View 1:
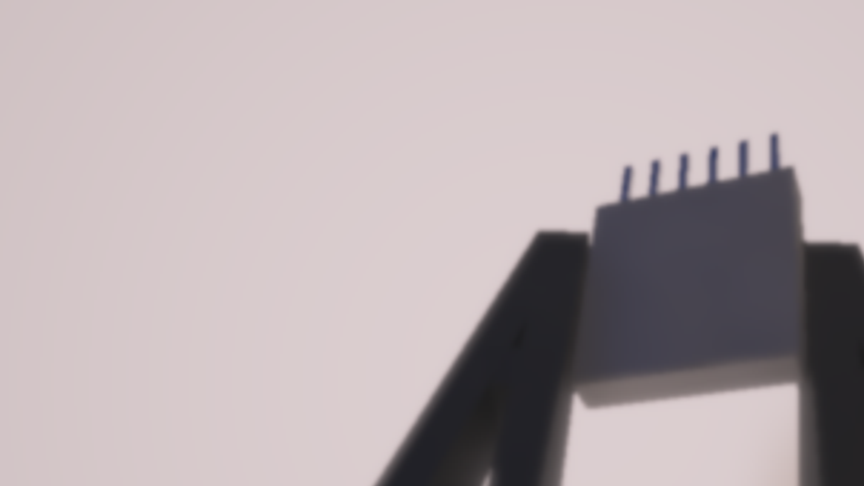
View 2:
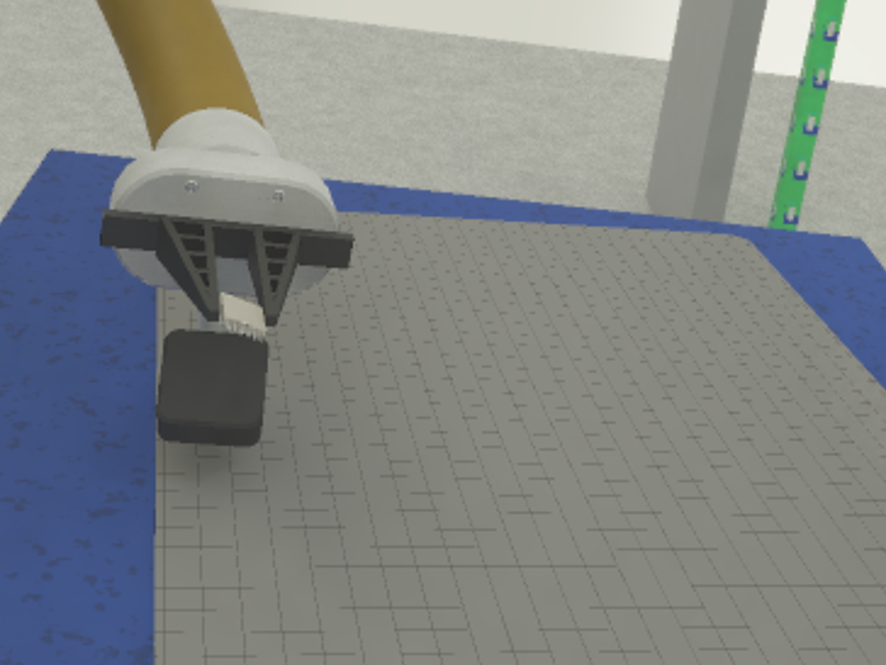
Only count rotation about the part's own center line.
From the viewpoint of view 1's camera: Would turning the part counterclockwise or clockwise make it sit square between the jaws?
Clockwise

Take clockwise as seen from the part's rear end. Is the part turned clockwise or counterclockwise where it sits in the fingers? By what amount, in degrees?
18 deg counterclockwise
